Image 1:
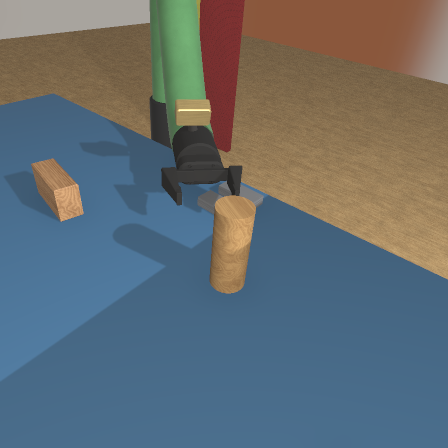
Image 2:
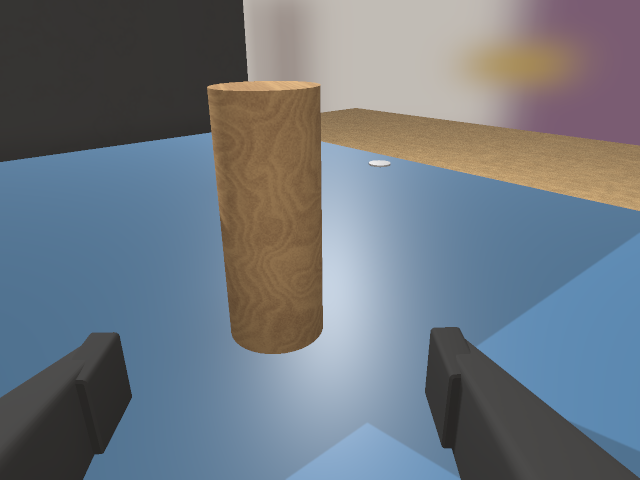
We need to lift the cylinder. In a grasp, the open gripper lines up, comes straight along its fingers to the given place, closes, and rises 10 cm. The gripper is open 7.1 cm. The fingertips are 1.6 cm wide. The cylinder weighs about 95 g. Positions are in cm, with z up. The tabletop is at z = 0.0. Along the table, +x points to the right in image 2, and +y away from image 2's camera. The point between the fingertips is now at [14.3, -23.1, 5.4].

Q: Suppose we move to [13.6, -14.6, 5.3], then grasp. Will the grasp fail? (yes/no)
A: yes

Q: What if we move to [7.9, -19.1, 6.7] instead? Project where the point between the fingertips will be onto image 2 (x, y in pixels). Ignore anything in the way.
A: [75, 248]

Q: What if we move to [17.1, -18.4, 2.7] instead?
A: [373, 342]

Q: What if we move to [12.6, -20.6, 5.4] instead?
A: [226, 308]

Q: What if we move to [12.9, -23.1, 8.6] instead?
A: [205, 241]

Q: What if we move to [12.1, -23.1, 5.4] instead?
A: [184, 364]

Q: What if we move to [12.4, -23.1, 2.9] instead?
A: [207, 446]

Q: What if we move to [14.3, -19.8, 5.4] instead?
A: [286, 294]
